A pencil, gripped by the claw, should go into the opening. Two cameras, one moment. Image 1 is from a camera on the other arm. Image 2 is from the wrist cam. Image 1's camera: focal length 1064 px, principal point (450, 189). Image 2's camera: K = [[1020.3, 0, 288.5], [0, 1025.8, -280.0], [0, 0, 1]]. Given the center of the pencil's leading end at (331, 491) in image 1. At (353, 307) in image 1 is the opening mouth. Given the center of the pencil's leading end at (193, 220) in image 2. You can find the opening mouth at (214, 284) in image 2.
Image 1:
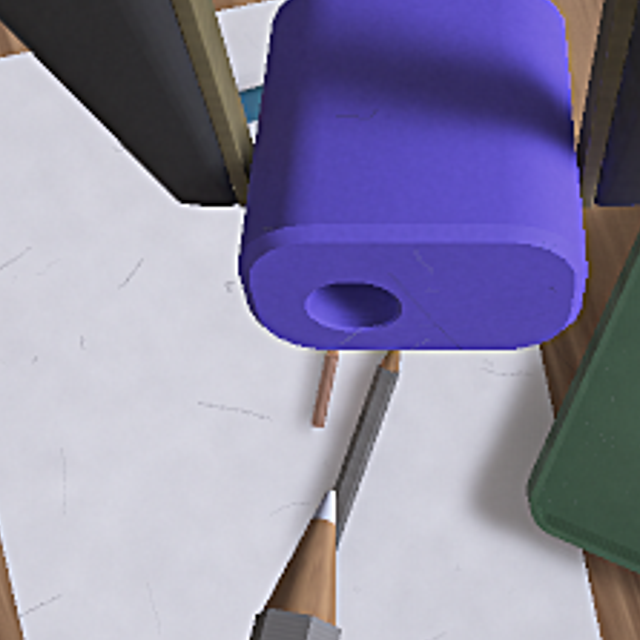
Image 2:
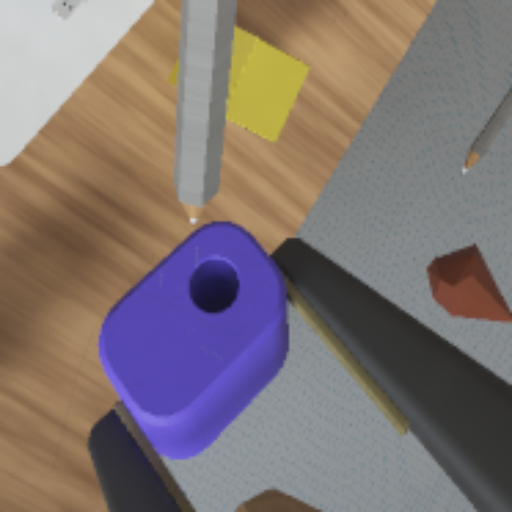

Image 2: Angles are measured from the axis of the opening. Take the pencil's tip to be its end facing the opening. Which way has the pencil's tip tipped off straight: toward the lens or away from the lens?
Toward the lens, by 7°.
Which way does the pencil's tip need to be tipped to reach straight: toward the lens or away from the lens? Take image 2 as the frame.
Away from the lens, by 7°.
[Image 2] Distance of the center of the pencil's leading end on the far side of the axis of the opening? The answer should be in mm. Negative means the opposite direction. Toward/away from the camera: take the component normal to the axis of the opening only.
+6.6
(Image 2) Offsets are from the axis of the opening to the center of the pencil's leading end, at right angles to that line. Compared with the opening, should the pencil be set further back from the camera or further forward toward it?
Further forward
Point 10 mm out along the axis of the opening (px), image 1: (348, 394)
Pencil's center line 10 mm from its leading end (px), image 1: (305, 593)
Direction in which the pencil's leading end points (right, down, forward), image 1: [0.18, -0.81, 0.56]
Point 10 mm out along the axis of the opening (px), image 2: (210, 268)
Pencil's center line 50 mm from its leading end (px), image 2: (204, 61)
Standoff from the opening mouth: 17.5 mm
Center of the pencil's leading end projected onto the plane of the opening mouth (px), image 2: (200, 251)
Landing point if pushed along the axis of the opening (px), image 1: (341, 337)
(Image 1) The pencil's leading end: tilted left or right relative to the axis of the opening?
Right
